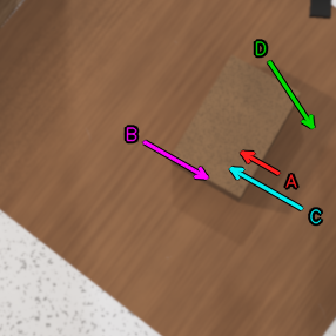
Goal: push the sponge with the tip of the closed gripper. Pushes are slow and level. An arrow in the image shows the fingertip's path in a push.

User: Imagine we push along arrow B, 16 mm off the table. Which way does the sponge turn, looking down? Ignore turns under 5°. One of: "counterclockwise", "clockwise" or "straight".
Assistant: counterclockwise
